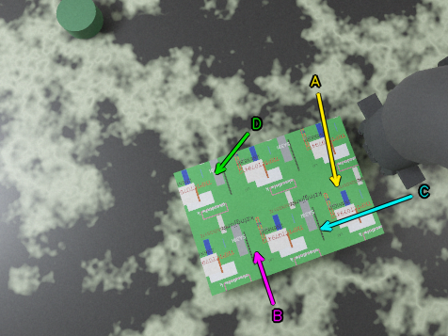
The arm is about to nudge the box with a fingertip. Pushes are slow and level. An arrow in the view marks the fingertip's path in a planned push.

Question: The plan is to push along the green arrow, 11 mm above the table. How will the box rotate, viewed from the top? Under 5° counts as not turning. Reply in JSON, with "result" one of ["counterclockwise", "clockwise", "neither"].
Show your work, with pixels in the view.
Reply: The push goes from (247, 133) to (216, 172).
In the view, it goes mostly down.
The center of mass is at (277, 203).
The push's line passes left of the center of mass.
Pushing down, left of the center of mass, turns it counterclockwise.
Answer: {"result": "counterclockwise"}
